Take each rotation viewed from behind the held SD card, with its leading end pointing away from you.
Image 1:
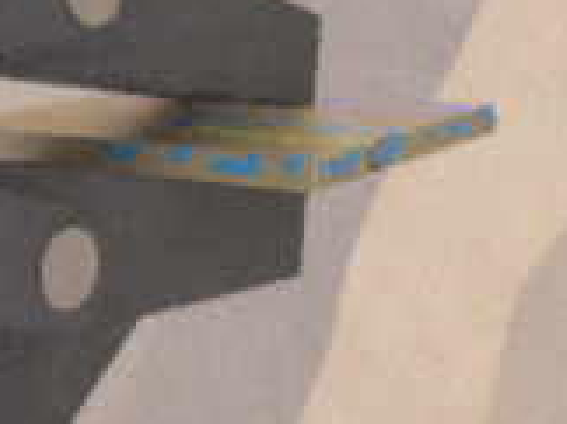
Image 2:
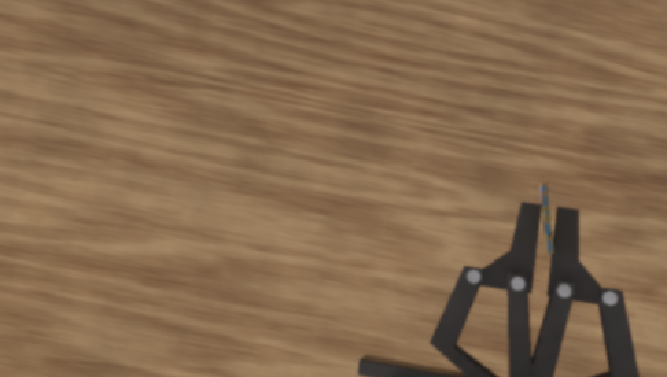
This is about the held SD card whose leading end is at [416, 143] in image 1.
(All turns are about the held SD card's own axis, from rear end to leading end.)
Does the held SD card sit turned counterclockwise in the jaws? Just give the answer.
No
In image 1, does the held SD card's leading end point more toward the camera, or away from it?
Toward
